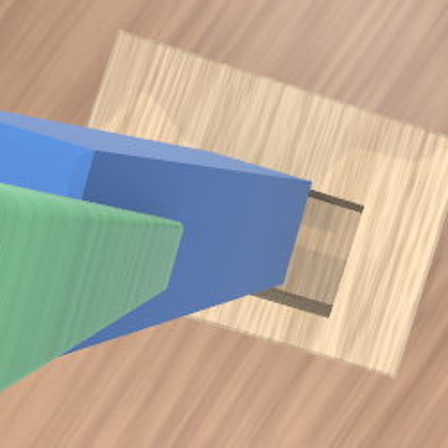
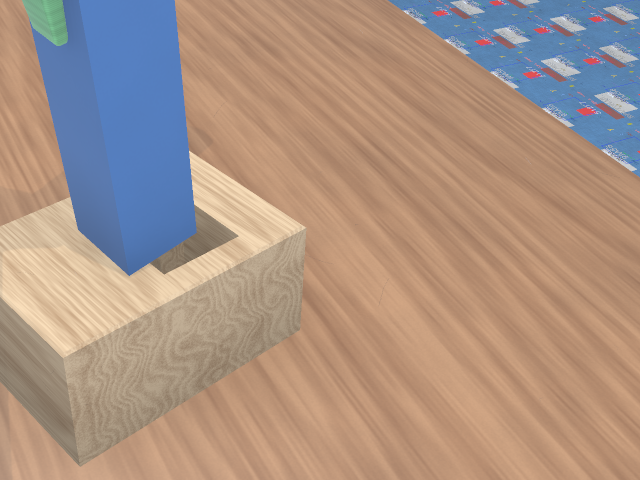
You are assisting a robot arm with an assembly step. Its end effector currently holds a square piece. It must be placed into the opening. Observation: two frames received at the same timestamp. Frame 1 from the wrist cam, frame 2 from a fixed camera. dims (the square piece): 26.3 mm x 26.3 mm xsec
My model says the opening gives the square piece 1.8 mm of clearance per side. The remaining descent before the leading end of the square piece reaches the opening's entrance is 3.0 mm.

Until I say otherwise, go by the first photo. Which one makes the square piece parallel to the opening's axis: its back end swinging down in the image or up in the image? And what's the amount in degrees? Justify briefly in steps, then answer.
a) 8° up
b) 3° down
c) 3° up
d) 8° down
Tip at (248, 217)
30 mm back along its center line: (202, 219)
If it were straight, that would be at (225, 211)
The difference has a component of 8.2 px down in the image
At about 4.74 px/mm, that's 8.2 / 4.74 = 1.7 mm
Its back end leans asin(1.7 / 30) = 3° that way, so its tip points up in the image
Answer: c

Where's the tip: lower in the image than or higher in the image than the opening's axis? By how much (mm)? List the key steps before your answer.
Tip at (248, 217), opening at (289, 244)
Gap along the axis ≈ 3.0 mm
Pushed straight in, it lands at (250, 218)
Its miss has a component of 26.0 px up in the image
Scale that way ≈ 3.96 px/mm
Offset = 26.0 / 3.96 = 6.6 mm
Answer: 6.6 mm higher

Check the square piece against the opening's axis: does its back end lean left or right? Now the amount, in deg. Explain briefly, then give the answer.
Tip at (248, 217)
30 mm back along its center line: (202, 219)
If it were straight, that would be at (225, 211)
The difference has a component of 23.3 px left
At about 4.87 px/mm, that's 23.3 / 4.87 = 4.8 mm
Its back end leans asin(4.8 / 30) = 9° that way, so its tip points right
Answer: 9° left

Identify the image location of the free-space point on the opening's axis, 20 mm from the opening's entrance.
(279, 243)

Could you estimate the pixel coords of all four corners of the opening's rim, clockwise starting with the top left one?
(250, 170), (364, 205), (328, 318), (213, 284)

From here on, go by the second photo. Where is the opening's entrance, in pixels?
(173, 232)

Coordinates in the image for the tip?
(137, 233)

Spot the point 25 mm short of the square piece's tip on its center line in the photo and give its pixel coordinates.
(128, 175)

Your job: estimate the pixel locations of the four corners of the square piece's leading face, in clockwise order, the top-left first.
(84, 232), (144, 196), (191, 235), (130, 274)

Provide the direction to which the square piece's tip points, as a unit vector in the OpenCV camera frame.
[-0.03, 0.68, 0.73]

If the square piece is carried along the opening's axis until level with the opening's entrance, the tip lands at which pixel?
(138, 241)

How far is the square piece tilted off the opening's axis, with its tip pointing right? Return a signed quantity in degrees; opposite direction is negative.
3

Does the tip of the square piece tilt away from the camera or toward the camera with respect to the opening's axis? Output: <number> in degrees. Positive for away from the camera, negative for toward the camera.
9

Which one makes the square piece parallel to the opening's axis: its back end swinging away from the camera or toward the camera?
away
